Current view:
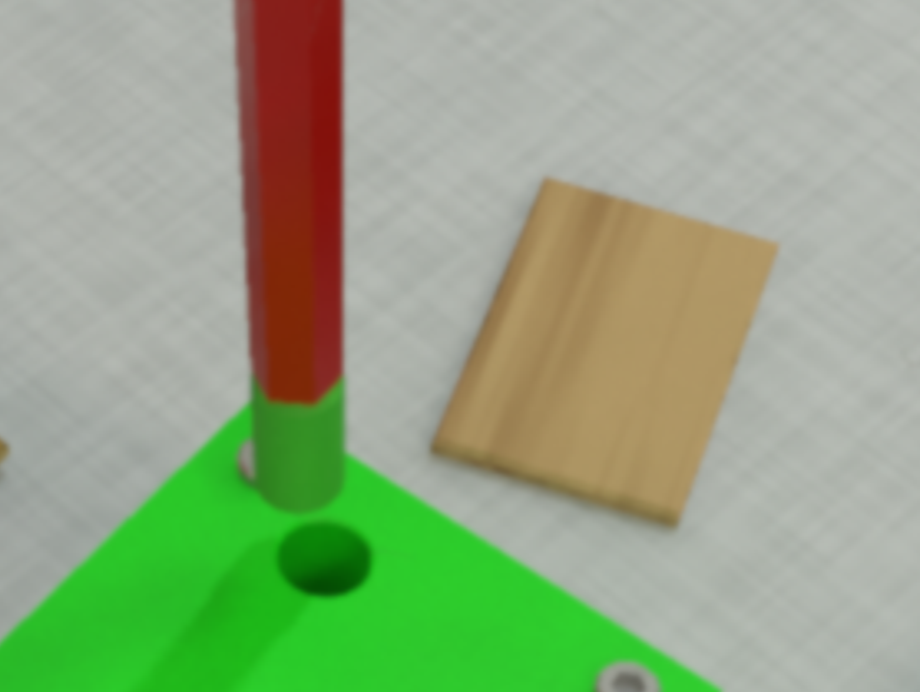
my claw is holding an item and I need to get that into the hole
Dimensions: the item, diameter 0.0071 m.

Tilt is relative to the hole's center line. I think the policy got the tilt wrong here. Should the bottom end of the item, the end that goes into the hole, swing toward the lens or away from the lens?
toward

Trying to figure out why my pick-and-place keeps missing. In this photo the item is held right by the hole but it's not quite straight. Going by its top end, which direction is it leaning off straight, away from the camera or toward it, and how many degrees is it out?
Toward the camera, 2.3°

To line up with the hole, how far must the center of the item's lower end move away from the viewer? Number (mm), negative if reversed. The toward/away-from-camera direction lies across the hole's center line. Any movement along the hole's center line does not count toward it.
-0.5

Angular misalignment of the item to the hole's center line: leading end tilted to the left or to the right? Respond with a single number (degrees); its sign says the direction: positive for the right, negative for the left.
5.2

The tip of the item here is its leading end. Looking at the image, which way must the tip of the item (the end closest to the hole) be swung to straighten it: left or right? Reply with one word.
left
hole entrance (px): (324, 557)
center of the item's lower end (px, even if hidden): (299, 484)
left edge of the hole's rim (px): (276, 551)
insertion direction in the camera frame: [0.02, 0.53, 0.84]
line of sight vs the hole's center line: 36.8°
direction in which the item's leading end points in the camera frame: [0.11, 0.51, 0.85]
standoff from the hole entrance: 8.3 mm
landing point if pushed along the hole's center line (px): (291, 548)
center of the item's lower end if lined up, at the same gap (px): (333, 494)
